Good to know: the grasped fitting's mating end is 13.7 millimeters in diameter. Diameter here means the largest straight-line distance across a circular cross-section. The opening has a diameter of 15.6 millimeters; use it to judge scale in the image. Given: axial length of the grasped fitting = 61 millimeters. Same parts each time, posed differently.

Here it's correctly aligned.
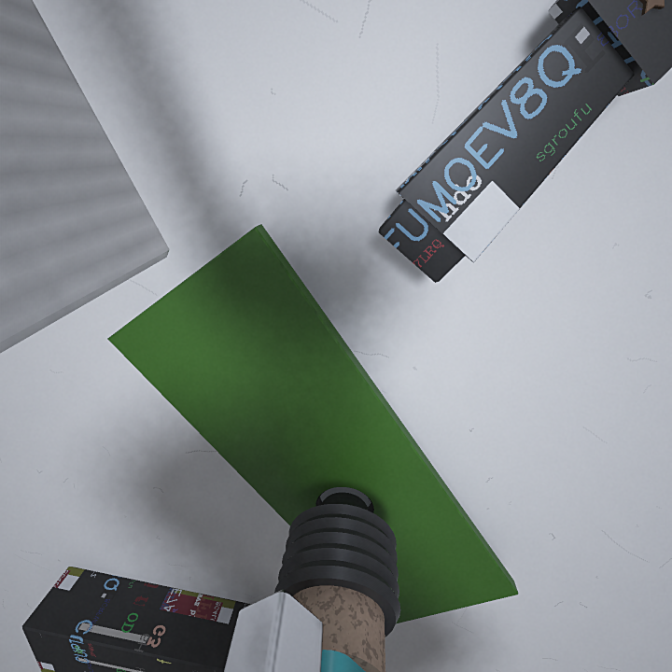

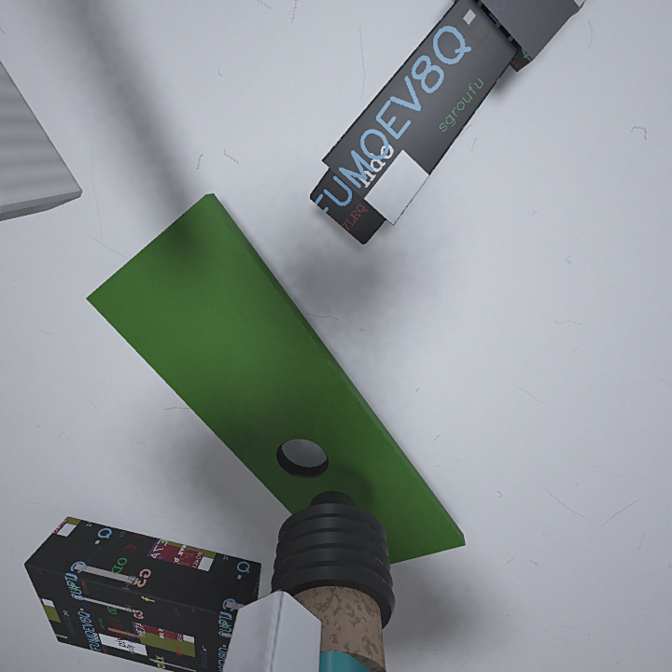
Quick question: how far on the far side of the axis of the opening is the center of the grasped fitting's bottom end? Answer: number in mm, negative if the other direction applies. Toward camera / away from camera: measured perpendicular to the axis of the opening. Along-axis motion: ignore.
2
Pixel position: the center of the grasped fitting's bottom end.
(332, 507)
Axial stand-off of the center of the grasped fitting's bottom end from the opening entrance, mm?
12 mm

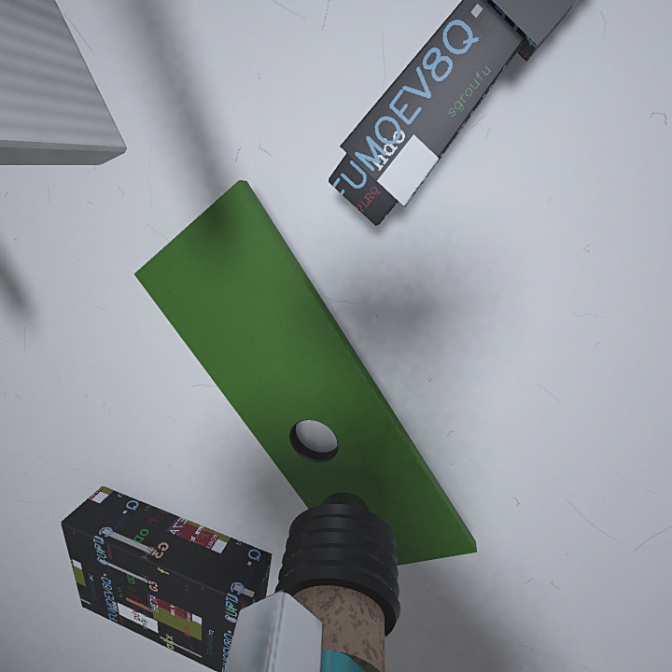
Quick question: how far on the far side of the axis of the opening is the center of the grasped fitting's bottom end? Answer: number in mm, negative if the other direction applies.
5
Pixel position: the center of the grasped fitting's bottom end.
(344, 508)
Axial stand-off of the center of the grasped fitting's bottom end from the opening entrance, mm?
15 mm

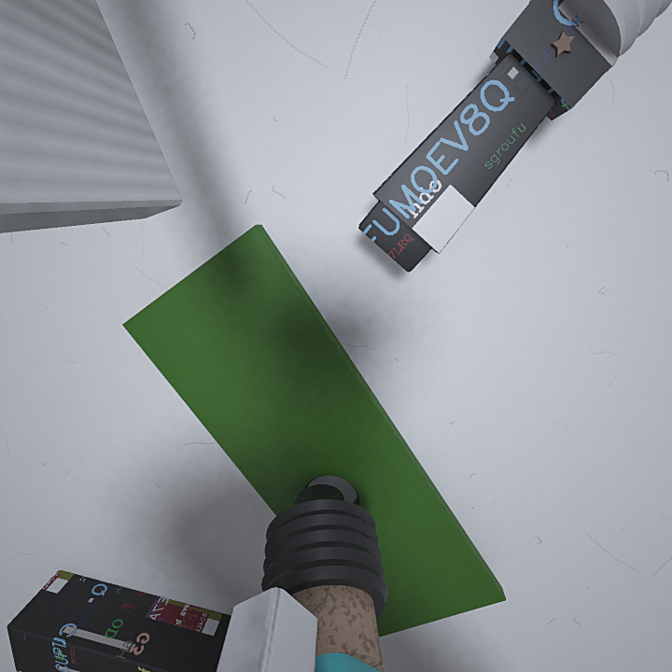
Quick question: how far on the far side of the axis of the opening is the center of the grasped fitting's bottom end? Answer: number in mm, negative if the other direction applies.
-3
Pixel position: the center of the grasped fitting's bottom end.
(319, 499)
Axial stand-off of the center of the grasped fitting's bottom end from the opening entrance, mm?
5 mm

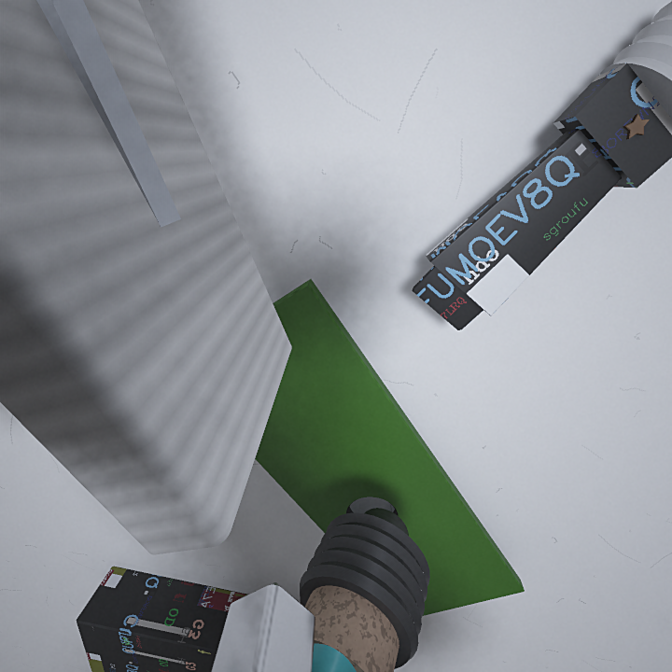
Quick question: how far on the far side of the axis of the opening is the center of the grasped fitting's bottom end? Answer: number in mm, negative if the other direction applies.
-10
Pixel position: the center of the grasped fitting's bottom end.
(385, 526)
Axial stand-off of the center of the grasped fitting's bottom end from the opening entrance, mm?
11 mm

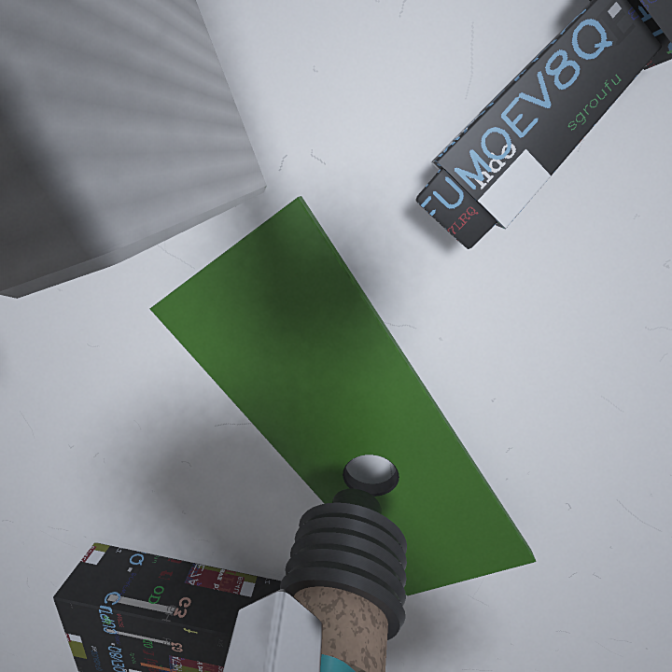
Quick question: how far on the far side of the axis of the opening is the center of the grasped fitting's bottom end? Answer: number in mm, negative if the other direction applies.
3
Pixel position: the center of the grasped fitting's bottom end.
(356, 504)
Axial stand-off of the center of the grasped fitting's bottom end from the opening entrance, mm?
8 mm

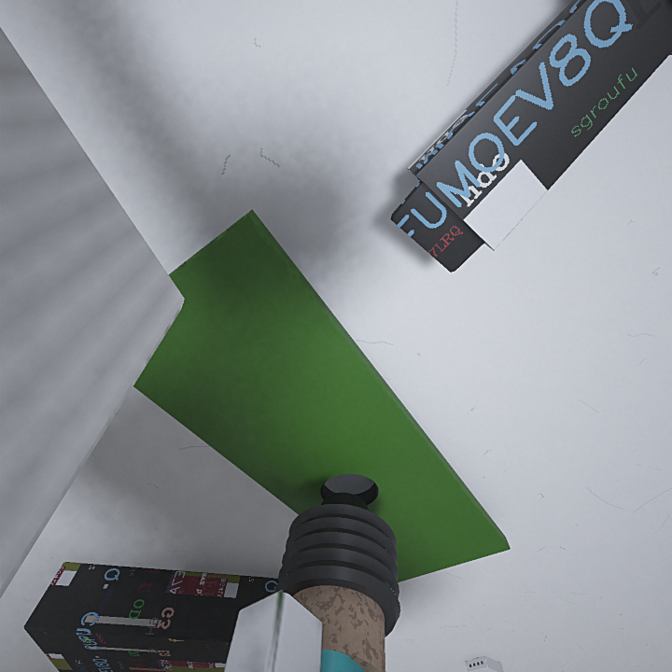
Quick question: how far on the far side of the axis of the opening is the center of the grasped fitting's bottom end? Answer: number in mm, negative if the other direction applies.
3
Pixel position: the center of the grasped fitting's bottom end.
(344, 508)
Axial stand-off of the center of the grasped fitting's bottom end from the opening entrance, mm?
3 mm
